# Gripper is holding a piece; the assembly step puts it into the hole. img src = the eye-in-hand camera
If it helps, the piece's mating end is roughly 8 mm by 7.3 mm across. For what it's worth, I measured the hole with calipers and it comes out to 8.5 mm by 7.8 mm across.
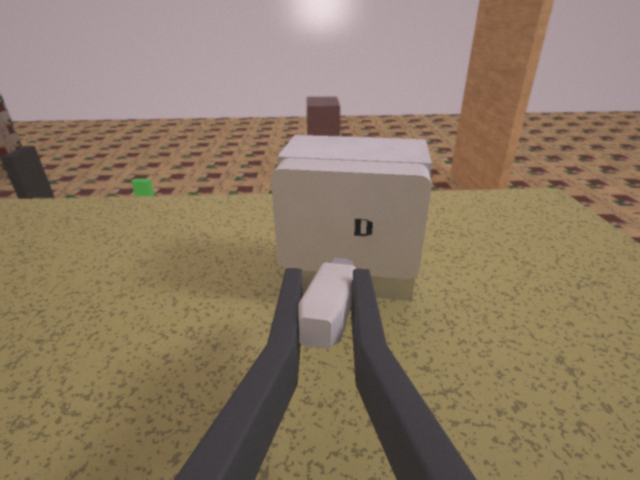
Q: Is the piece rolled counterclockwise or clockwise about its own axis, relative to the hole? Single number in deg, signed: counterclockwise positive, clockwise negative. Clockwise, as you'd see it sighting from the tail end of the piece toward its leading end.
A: +1
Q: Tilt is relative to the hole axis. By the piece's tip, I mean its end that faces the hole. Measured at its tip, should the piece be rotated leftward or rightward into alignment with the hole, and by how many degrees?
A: Leftward, 4°
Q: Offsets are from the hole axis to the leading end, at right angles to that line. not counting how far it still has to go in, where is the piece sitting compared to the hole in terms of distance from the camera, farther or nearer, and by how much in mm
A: farther, 6.7 mm
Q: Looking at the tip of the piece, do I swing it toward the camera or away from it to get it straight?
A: Toward
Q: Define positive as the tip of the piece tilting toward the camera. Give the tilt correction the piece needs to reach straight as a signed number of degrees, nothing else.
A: 13
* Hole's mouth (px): x=363, y=227
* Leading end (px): x=343, y=267
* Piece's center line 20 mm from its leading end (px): x=334, y=288
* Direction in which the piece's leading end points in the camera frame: [0.21, -0.29, 0.93]
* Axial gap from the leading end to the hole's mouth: 22.5 mm
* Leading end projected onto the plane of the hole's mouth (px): x=349, y=239
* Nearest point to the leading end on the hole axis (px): x=359, y=255
